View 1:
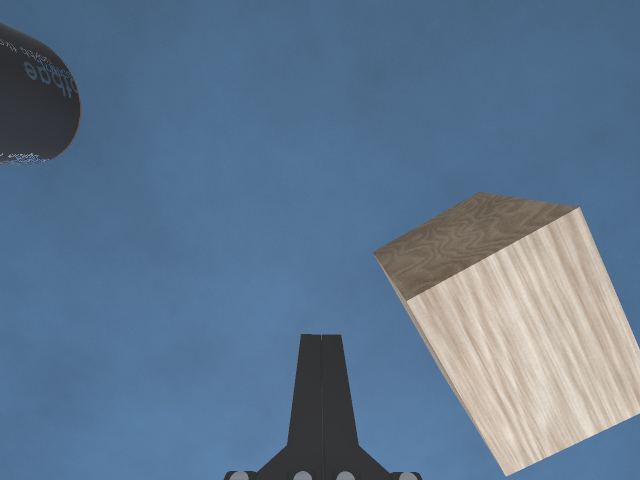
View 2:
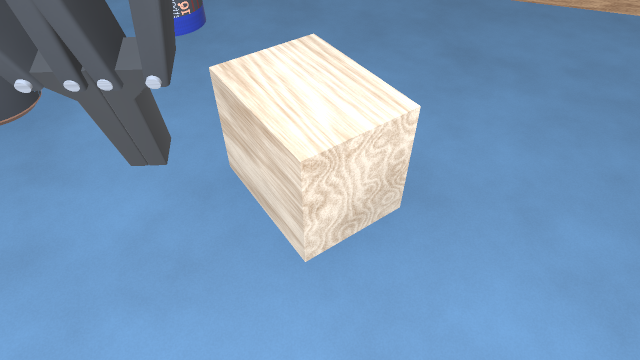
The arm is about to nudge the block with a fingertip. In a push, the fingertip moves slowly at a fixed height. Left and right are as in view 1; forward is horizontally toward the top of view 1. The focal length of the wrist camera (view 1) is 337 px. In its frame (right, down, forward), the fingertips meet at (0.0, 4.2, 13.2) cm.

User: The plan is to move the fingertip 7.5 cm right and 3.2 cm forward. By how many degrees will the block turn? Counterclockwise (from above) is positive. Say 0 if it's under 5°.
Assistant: -41

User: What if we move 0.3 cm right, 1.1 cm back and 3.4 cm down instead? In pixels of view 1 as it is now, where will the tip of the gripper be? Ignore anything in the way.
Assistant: (325, 332)

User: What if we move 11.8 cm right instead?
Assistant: (618, 346)

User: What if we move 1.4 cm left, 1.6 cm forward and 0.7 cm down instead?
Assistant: (285, 302)

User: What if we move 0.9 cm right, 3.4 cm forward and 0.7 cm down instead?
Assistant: (342, 259)

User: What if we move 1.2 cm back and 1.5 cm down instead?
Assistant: (320, 355)

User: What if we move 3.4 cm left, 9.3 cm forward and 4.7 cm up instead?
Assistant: (150, 44)
